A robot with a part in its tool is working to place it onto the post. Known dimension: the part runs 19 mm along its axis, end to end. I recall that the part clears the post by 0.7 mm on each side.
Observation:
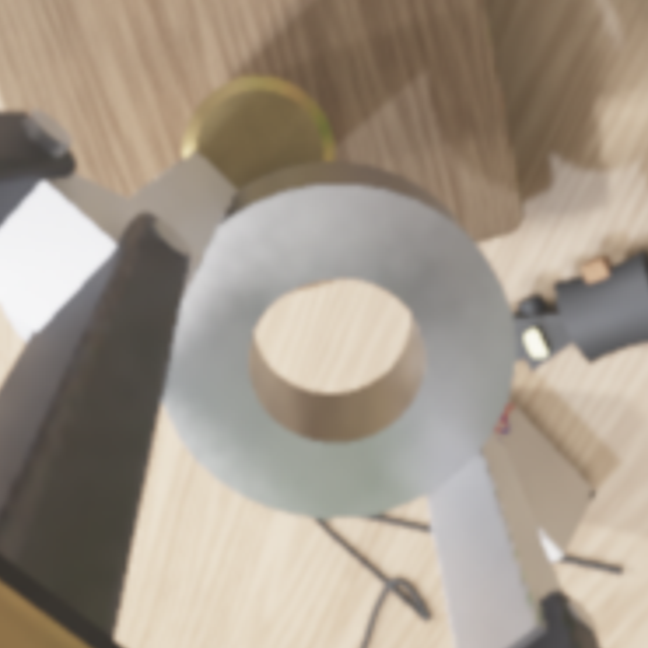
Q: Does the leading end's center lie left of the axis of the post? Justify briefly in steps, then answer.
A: Leading end at (332, 320), post at (259, 156)
Gap along the axis ≈ 3.7 mm
Pushed straight on, it lands at (330, 314)
Its miss has a component of 68.7 px right
Scale that way ≈ 6.03 px/mm
Offset = 68.7 / 6.03 = 11.4 mm
So: no

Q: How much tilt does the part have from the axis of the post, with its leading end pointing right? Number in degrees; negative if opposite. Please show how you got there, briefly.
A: Leading end at (332, 320)
10 mm back along its center line: (334, 342)
If it were straight, that would be at (337, 338)
The difference has a component of 2.4 px left
At about 6.39 px/mm, that's 2.4 / 6.39 = 0.4 mm
Its rear end leans asin(0.4 / 10) = 2° that way, so its leading end points right
So: 2

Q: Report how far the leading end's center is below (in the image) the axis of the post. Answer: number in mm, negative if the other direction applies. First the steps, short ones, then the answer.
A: Leading end at (332, 320), post at (259, 156)
Gap along the axis ≈ 3.7 mm
Pushed straight on, it lands at (330, 314)
Its miss has a component of 159.7 px down in the image
Scale that way ≈ 5.97 px/mm
Offset = 159.7 / 5.97 = 26.8 mm
So: 26.8

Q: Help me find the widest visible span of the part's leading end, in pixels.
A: 318

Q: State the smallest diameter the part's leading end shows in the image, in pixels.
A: 298

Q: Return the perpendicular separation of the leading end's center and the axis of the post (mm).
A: 29.1
